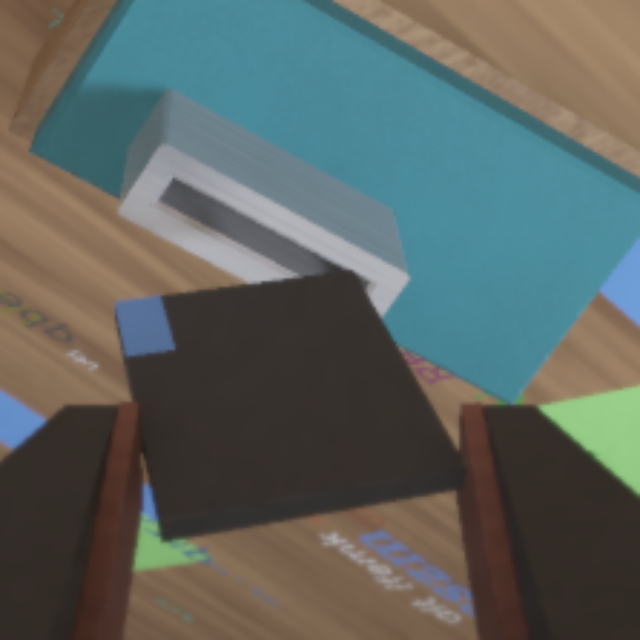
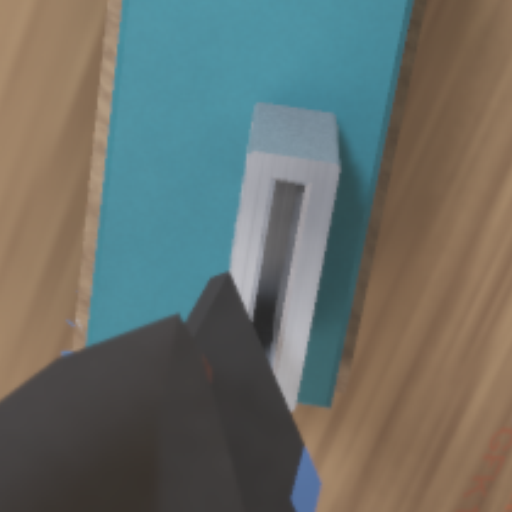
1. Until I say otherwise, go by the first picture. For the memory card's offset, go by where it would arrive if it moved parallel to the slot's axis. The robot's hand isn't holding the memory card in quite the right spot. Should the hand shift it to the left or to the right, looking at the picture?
It should shift it to the right.
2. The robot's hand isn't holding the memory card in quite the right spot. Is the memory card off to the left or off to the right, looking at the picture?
It's off to the left.
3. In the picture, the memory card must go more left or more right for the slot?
More right
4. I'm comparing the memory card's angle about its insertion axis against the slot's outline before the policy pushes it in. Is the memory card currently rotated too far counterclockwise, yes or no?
Yes.
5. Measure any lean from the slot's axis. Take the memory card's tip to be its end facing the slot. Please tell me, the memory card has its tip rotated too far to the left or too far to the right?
Too far to the left.
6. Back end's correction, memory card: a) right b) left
b
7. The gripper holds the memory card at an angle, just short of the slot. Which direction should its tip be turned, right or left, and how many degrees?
Right, 11 degrees
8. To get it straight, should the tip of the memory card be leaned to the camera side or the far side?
Lean it 4° to the camera side.
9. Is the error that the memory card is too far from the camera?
No
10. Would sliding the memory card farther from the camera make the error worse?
No
